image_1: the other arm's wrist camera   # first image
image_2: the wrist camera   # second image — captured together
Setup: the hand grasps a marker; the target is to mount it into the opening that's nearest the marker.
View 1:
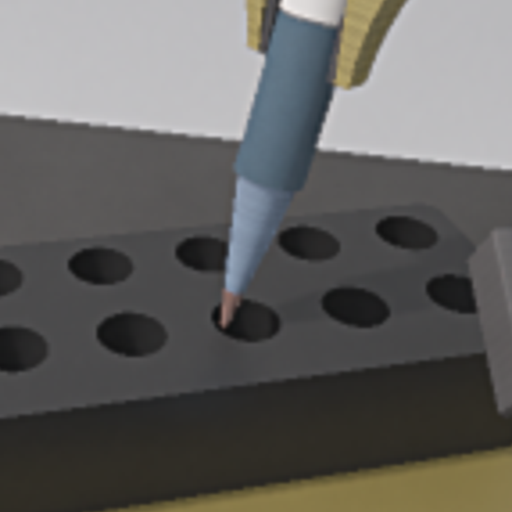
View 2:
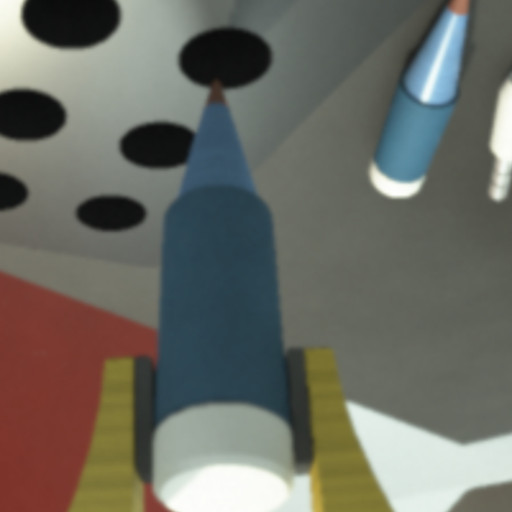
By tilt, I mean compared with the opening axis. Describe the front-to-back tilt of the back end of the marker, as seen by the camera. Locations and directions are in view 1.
Leaning away from the camera
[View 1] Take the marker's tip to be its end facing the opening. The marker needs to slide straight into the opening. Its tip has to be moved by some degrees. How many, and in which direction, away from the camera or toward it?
13 degrees, away from the camera.
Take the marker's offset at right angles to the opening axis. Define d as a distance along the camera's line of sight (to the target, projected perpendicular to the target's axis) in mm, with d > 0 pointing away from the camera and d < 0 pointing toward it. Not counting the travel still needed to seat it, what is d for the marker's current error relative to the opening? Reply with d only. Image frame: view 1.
-4.2
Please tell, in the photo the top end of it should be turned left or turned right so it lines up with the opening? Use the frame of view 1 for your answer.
left
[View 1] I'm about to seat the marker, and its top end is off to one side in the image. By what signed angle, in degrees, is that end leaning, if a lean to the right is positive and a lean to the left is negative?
8°
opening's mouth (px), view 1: (246, 320)
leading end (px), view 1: (224, 324)
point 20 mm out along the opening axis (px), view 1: (256, 255)
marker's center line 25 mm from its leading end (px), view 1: (251, 235)
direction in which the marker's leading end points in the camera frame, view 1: [-0.21, 0.89, 0.41]
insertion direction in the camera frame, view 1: [-0.04, 0.81, 0.59]
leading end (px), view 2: (216, 84)
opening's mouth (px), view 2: (225, 59)
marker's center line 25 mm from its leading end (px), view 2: (217, 163)
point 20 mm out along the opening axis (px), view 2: (230, 141)
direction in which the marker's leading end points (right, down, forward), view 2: [-0.04, -0.83, 0.55]
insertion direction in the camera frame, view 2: [-0.06, -0.95, 0.32]
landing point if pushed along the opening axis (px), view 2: (216, 82)
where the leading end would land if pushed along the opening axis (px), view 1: (223, 326)
